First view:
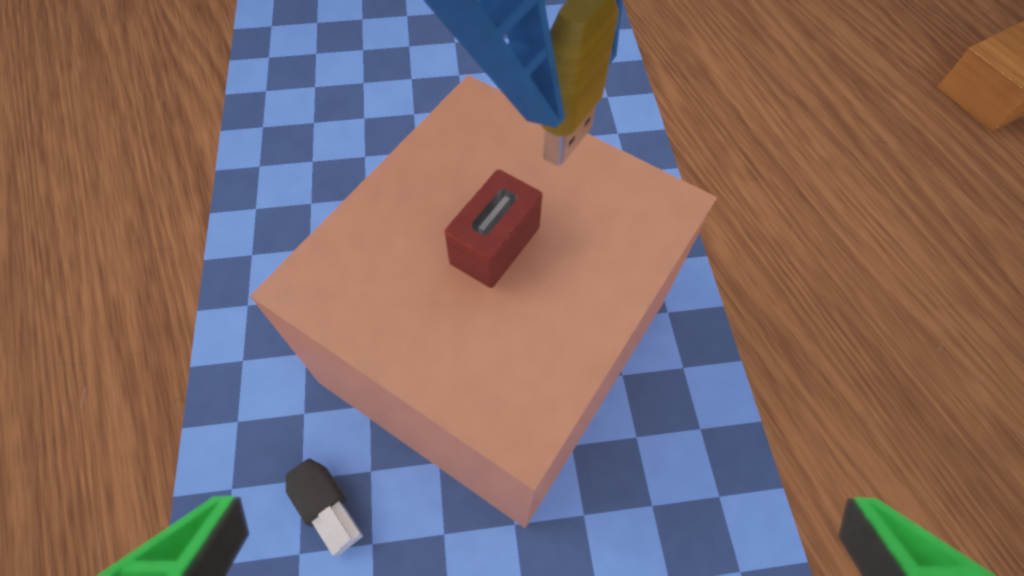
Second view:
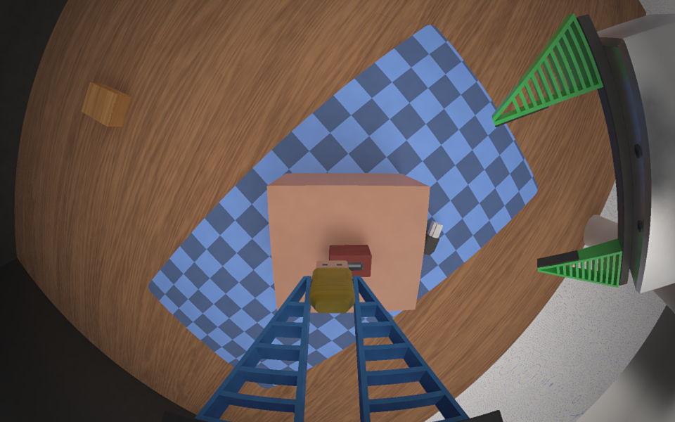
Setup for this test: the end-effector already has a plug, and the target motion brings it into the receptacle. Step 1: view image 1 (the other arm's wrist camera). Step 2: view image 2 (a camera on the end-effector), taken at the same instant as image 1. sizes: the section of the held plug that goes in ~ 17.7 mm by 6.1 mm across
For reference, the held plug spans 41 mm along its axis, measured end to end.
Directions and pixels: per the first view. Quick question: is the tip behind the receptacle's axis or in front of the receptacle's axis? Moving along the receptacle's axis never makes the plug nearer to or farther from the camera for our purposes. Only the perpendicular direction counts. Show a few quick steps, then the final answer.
The first view: tip at (567, 141), receptacle at (494, 211)
The second view: tip at (332, 265), receptacle at (350, 266)
Let g be the gap along the axis, d the offset away from the first view's camera, and s the offset to the right in the first view
s ≈ 19.3 mm
In the first view it looks 17.8 mm out along the axis: 0.58 g + 0.81 d - 0.07 s = 17.8
In the second view it looks -10.0 mm across the axis (right is positive): -0.93 d - 0.37 s = -10.0
Solving: g = 28.7 mm, d = 3.1 mm
So: behind

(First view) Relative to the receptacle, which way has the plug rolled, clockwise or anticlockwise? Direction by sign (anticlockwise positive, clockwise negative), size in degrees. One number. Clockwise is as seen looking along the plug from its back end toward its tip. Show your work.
Across its tip, its midline runs from (557, 136) to (577, 146)
Matched to the receptacle, that would run from (557, 136) to (577, 146)
So it's rolled about 0°
So: 0

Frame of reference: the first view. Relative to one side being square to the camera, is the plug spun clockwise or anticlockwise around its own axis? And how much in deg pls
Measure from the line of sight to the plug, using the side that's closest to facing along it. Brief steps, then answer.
Across its tip, its midline runs from (557, 136) to (577, 146)
Square to the camera, that would run from (555, 139) to (578, 142)
So it's rolled about 25° clockwise
So: 25 degrees clockwise
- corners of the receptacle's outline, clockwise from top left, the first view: (502, 186), (519, 196), (486, 237), (468, 226)
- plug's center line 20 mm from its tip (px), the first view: (575, 81)
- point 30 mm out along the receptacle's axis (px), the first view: (492, 142)
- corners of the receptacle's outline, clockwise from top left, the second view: (337, 262), (363, 262), (363, 270), (337, 270)
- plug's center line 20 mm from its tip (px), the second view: (332, 283)
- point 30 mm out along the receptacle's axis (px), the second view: (353, 289)
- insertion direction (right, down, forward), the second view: [0.00, -0.24, 0.97]
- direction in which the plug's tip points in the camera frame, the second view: [0.00, -0.24, 0.97]
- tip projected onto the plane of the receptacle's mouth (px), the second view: (332, 246)
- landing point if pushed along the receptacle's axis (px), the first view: (558, 206)
